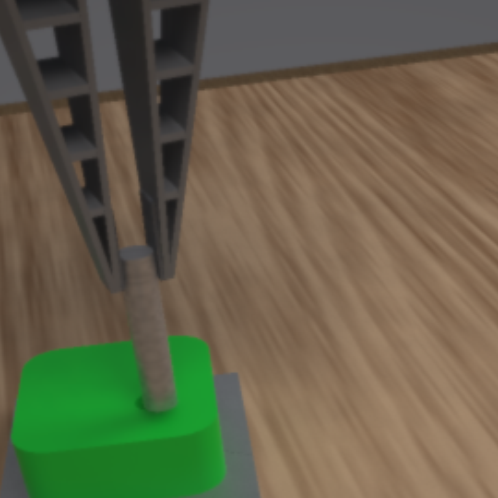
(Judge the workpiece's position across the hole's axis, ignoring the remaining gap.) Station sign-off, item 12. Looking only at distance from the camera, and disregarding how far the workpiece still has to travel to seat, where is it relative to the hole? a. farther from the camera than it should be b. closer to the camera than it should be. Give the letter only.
b
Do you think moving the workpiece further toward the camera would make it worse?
Yes
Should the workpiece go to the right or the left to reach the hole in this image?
The left
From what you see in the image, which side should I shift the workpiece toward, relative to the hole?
The left
